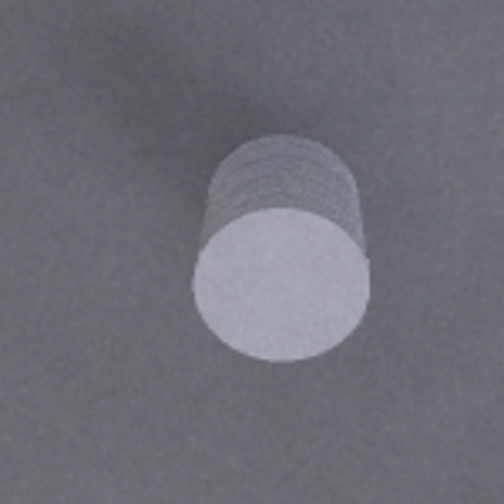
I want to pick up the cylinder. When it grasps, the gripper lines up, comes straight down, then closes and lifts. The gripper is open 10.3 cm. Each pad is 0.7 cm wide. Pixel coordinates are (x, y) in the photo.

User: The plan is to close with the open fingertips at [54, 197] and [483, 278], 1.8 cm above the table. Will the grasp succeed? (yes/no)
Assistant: yes
